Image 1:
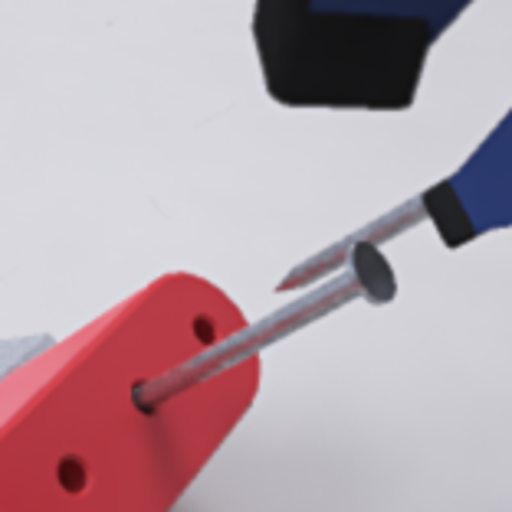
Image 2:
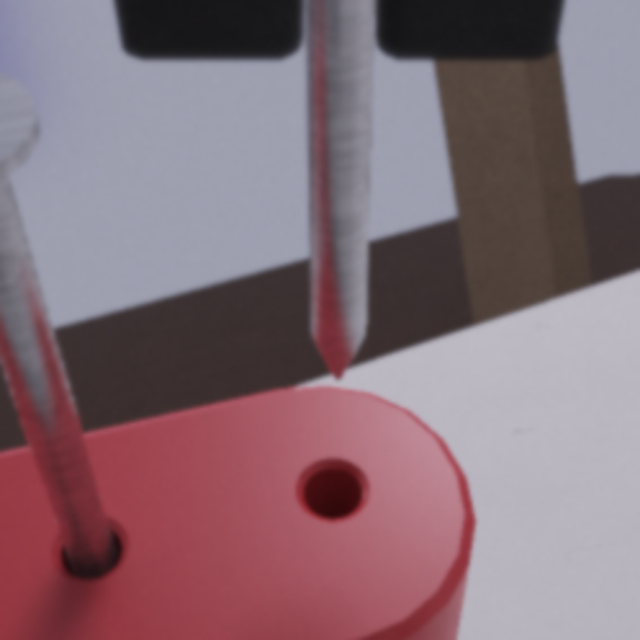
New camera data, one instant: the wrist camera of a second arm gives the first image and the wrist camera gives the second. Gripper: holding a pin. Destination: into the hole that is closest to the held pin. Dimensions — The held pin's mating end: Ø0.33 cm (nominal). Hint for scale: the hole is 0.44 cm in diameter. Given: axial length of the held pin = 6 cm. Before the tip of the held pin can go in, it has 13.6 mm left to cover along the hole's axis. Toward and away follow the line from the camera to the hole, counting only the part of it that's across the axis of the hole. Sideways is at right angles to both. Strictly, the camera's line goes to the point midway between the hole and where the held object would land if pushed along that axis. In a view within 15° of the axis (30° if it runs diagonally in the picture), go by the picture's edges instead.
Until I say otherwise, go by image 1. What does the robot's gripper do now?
It's lined up and straight, so slide it straight in.
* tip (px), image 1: [274, 291]
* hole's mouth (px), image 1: [206, 330]
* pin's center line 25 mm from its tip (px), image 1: [416, 209]
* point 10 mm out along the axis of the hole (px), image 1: [255, 302]
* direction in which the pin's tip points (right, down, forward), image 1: [-0.55, 0.36, 0.75]
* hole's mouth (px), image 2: [332, 489]
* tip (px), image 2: [338, 377]
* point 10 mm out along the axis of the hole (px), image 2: [332, 409]
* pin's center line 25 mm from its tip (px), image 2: [338, 72]
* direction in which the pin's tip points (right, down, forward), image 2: [0.00, 0.61, 0.79]
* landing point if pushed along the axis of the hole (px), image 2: [338, 489]
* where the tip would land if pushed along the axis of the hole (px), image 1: [208, 329]
